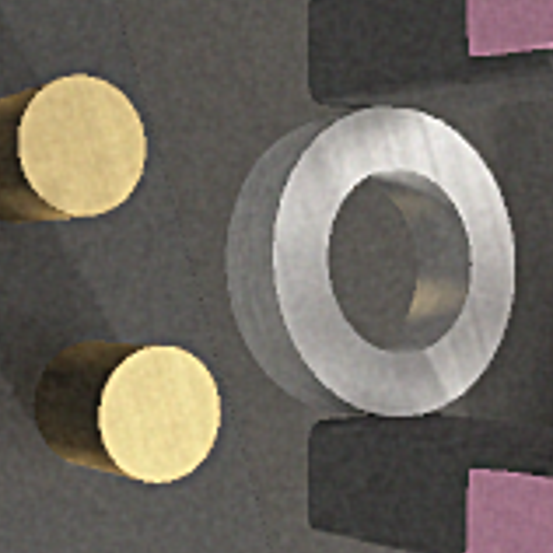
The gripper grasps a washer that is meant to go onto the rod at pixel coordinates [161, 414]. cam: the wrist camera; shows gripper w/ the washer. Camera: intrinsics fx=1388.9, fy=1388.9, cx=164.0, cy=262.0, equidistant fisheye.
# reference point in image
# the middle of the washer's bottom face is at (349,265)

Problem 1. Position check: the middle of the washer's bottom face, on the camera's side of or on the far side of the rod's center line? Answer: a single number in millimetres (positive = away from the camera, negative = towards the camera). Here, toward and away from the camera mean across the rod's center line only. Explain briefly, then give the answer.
Leading end at (349,265), rod at (161,414)
Gap along the axis ≈ 32.6 mm
Pushed straight on, it lands at (156,271)
Its miss has a component of 13.3 px towards the camera
Scale that way ≈ 8.61 px/mm
Offset = 13.3 / 8.61 = 1.5 mm
=> -1.5
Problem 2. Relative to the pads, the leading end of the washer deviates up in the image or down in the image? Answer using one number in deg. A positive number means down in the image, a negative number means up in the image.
3
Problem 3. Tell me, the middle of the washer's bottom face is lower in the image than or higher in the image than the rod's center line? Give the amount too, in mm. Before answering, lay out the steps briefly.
Leading end at (349,265), rod at (161,414)
Gap along the axis ≈ 32.6 mm
Pushed straight on, it lands at (156,271)
Its miss has a component of 142.0 px up in the image
Scale that way ≈ 9.84 px/mm
Offset = 142.0 / 9.84 = 14.4 mm
=> Higher, 14.4 mm
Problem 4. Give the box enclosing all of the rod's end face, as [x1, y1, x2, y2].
[100, 346, 219, 482]
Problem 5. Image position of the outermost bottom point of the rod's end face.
(157,482)
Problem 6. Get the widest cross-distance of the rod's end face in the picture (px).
136 px
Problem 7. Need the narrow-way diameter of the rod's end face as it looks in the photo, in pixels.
118 px
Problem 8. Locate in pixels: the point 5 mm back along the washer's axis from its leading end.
(387,262)
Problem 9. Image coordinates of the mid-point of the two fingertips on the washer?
(368,262)
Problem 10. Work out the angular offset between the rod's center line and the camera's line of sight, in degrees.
29°
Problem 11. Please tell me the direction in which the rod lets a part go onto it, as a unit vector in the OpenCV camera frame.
[-0.49, 0.02, 0.87]
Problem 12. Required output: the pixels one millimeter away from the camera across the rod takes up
8.6
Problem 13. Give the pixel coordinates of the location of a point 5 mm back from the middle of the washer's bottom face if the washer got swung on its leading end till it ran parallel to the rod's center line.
(387,264)
